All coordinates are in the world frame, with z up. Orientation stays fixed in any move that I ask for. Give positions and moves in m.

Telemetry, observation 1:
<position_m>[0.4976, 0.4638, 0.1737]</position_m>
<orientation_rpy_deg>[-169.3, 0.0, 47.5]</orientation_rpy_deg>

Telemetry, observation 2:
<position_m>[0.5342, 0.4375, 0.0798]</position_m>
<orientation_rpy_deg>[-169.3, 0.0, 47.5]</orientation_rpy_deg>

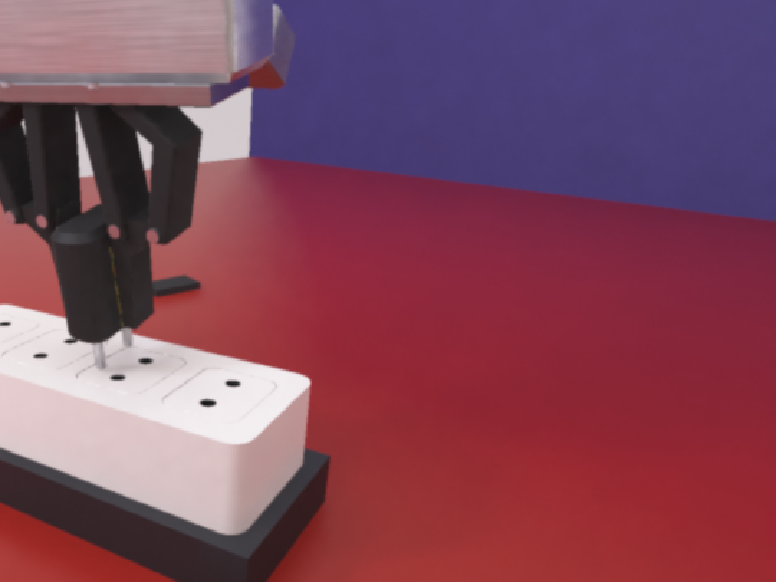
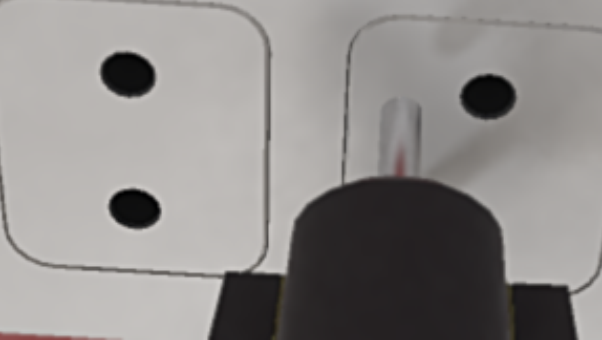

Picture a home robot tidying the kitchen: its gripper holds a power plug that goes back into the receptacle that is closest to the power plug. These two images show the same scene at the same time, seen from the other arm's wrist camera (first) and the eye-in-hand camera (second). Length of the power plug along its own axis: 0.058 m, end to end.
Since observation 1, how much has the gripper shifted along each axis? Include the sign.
[0.0366, -0.0263, -0.0939]
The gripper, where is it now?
[0.5342, 0.4375, 0.0798]
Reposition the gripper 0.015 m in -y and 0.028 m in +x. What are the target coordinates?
[0.5622, 0.4225, 0.0798]
